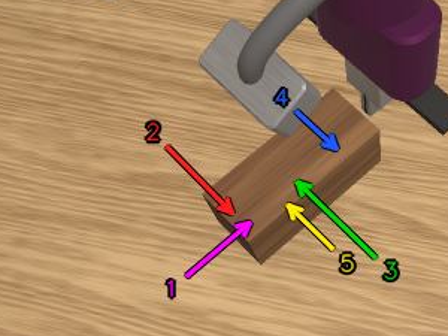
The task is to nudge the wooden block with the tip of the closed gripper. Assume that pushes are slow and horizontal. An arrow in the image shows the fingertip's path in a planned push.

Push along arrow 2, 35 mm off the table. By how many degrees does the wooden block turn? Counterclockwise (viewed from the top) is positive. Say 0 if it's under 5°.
20
